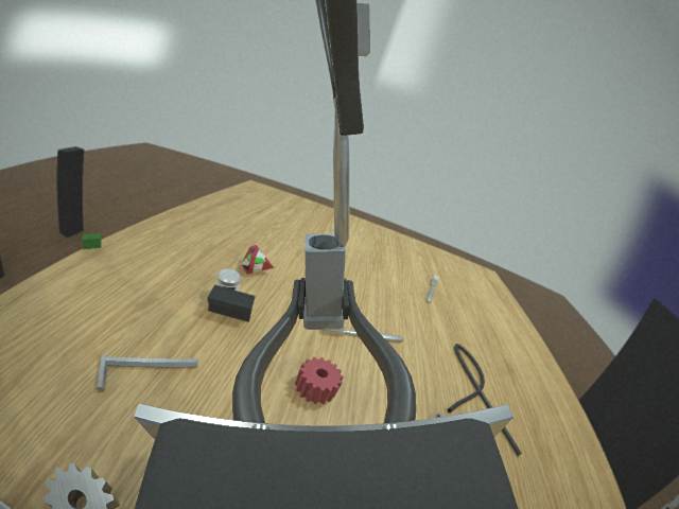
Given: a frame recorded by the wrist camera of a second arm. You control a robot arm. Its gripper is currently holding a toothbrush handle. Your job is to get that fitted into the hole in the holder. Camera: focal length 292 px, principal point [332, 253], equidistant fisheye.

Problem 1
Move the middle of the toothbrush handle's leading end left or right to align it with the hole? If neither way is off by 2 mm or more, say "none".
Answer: left
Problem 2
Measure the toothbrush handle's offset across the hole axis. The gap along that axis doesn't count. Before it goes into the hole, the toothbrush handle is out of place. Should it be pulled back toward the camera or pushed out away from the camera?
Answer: Pushed out
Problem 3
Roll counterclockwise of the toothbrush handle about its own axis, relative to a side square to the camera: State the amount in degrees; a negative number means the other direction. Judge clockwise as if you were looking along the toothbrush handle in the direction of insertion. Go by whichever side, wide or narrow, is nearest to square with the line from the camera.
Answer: +3.9
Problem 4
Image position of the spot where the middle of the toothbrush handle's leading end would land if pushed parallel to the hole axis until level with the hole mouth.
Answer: [341, 244]
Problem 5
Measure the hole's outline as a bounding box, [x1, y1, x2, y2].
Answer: [308, 234, 340, 249]
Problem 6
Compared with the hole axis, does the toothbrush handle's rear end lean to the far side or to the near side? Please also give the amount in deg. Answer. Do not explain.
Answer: near side, 2.3 degrees
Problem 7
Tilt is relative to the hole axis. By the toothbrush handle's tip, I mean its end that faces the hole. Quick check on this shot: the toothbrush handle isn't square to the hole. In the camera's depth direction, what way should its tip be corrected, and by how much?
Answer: Toward the camera, 2.3°
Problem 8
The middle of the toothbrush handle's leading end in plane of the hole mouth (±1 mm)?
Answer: yes
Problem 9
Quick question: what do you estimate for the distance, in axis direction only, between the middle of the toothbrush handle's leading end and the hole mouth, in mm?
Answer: 0 mm
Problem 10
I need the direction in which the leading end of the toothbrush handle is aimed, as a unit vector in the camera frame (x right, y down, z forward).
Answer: [0.02, 0.88, 0.48]
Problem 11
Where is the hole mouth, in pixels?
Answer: [324, 242]
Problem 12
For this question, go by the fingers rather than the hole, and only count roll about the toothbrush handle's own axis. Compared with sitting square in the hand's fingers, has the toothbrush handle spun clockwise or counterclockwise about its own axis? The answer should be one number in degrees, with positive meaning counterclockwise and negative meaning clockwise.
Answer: -1.5
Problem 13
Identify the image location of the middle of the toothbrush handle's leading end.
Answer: [341, 244]
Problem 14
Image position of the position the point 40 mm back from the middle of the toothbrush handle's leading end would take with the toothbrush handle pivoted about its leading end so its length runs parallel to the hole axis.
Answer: [345, 156]
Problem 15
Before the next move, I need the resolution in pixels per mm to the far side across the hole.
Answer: 0.9
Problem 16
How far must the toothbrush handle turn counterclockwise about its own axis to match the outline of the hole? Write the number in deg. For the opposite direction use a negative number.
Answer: +2.2
